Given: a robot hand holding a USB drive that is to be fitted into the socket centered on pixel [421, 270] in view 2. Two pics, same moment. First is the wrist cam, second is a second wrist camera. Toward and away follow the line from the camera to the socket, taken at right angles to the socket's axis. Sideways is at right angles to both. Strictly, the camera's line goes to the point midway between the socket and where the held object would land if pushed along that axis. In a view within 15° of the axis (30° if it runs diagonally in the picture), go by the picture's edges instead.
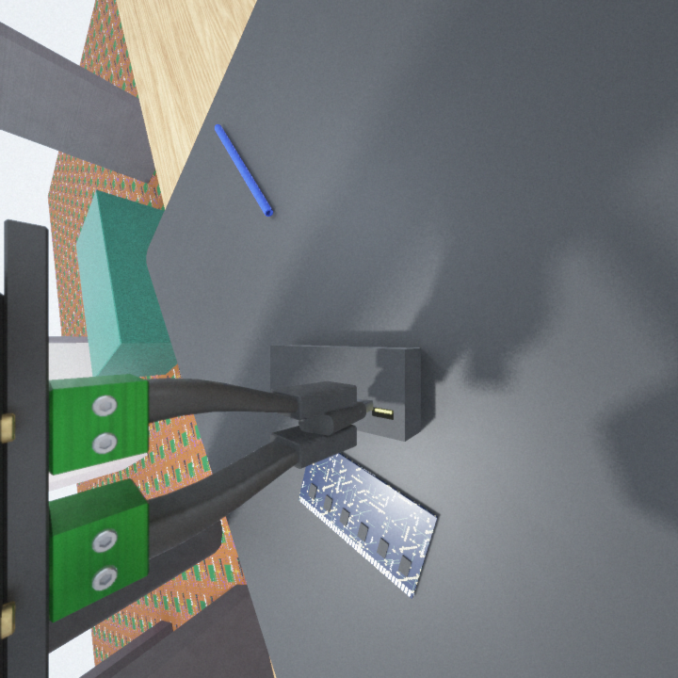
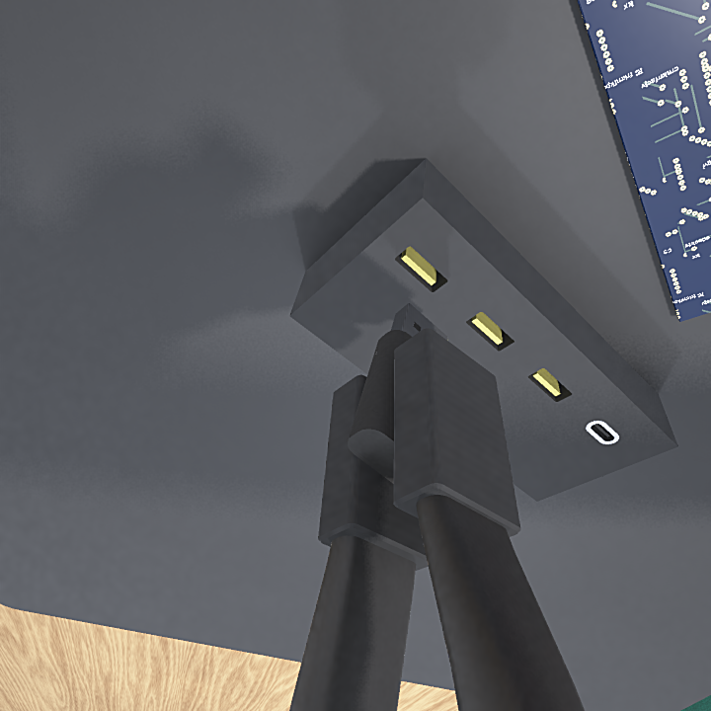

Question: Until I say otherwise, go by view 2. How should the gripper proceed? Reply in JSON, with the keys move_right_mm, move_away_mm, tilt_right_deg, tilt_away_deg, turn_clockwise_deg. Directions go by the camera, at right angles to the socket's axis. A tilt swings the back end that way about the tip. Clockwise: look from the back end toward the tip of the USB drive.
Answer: {"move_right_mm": -0.9, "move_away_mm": -8.3, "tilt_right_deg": 5, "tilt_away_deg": 4, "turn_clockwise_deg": 3}
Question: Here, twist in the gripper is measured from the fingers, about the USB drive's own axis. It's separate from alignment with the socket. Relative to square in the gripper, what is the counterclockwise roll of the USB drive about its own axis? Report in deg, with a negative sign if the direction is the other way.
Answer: 3
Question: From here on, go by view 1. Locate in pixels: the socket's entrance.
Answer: (382, 413)
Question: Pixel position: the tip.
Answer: (362, 404)
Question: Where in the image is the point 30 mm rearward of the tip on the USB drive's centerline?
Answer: (328, 417)
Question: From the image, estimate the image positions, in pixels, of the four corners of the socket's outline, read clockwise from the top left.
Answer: (372, 406), (393, 410), (393, 420), (372, 416)
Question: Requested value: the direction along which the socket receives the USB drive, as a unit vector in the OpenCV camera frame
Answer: [0.61, 0.00, 0.79]
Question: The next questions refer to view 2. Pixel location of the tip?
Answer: (421, 325)
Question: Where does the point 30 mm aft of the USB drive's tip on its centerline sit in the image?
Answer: (401, 422)
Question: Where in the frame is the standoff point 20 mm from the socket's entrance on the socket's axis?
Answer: (417, 328)
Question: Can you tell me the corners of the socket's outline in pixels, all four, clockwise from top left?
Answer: (393, 258), (409, 245), (448, 281), (432, 293)
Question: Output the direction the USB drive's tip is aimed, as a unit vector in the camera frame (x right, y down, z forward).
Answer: [0.21, -0.61, 0.76]
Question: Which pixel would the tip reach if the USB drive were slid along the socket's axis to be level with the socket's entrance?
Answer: (423, 300)
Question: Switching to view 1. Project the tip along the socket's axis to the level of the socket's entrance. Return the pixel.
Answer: (371, 400)
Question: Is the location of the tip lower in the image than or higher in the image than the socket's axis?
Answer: higher
